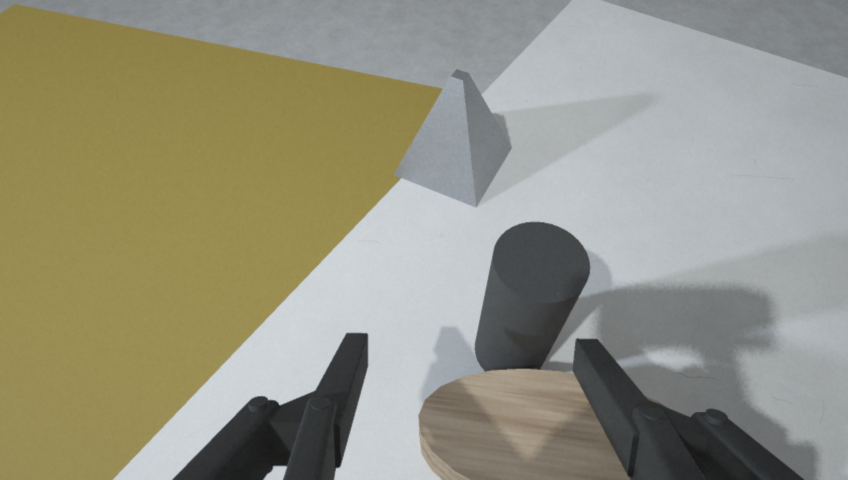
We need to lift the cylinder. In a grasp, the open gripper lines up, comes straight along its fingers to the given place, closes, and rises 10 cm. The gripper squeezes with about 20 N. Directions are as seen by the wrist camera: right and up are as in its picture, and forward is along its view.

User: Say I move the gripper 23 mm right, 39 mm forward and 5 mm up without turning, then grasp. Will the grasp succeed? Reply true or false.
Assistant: true
